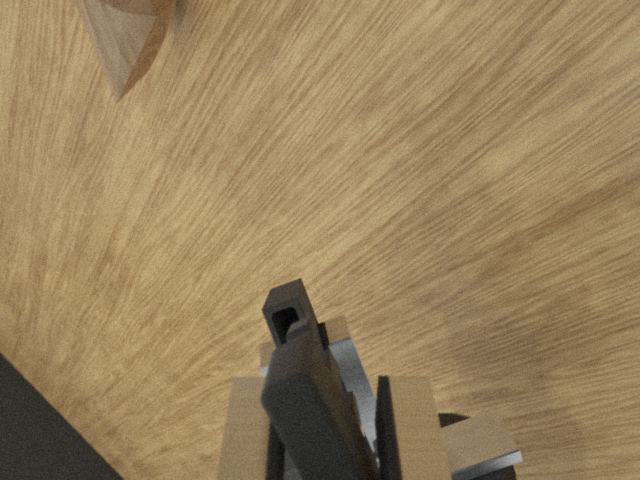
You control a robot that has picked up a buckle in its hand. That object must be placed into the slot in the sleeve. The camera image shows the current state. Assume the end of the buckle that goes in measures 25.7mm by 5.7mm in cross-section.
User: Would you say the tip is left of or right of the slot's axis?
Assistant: right
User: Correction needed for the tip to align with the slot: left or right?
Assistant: left
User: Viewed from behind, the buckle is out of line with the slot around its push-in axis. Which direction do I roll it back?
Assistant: Clockwise
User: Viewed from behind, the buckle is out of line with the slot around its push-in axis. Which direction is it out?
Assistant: Counterclockwise
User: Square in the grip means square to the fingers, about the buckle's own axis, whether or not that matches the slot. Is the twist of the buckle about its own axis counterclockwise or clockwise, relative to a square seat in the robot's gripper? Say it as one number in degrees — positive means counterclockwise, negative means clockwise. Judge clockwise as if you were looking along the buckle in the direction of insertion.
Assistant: 27.0
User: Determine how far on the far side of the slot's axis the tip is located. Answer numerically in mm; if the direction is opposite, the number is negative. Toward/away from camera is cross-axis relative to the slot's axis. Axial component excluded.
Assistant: -5.7
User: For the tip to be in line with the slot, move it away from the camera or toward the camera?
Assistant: away
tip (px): (323, 362)
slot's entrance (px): (299, 355)
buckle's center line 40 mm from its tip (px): (325, 442)
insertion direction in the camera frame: [0.00, -0.11, 0.99]
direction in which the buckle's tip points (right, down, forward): [0.00, -0.11, 0.99]
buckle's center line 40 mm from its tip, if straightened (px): (325, 442)
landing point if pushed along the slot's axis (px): (323, 335)
